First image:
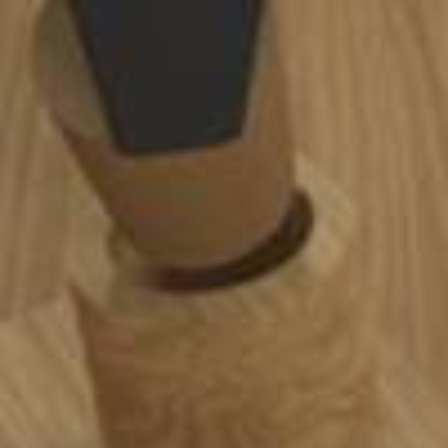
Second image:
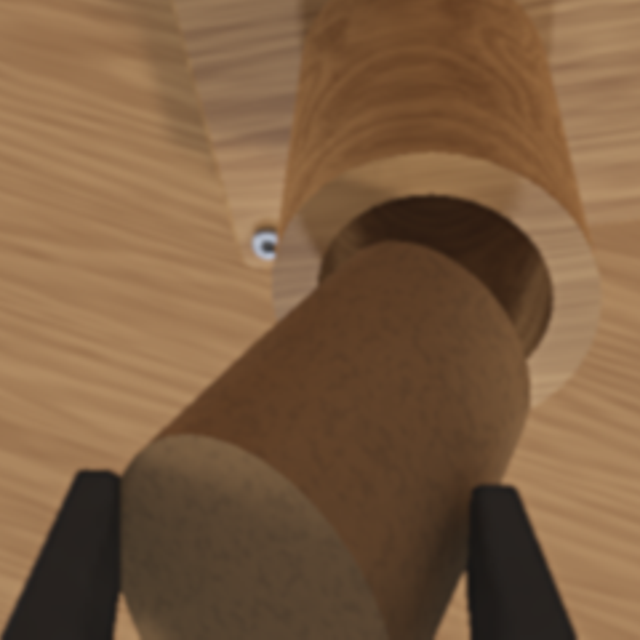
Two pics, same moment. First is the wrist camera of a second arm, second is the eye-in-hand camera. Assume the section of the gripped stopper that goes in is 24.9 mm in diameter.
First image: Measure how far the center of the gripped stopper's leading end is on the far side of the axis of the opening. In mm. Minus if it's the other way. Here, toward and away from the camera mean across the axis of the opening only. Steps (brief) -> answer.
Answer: The first image: leading end at (201, 181), opening at (211, 229)
The second image: leading end at (424, 352), opening at (434, 295)
Let g be the gap along the axis, d the offset away from the first image's camera, and s the offset to the right in the first image
s ≈ -0.2 mm
In the first image it looks 5.8 mm out along the axis: 0.82 g + 0.57 d = 5.8
In the second image it looks -1.3 mm across the axis (right is positive): 0.99 d - 0.15 s = -1.3
Solving: g = 8.0 mm, d = -1.3 mm
Answer: -1.3
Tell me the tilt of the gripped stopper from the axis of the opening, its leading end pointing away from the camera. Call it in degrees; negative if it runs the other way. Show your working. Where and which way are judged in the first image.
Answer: If it were straight, the gripped stopper would be seen about 57° from end-on
It's seen about 30° from end-on
Its back end leans 57 - 30 = 27° nearer to the camera, so its leading end points further from the camera
Answer: +27
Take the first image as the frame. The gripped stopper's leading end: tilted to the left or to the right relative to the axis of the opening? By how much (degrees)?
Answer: right, 5°
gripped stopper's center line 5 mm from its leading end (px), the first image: (195, 161)
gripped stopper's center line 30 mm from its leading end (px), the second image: (264, 576)
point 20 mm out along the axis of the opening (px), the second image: (442, 463)
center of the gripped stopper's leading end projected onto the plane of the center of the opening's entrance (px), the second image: (422, 292)
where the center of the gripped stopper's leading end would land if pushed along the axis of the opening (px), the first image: (210, 235)
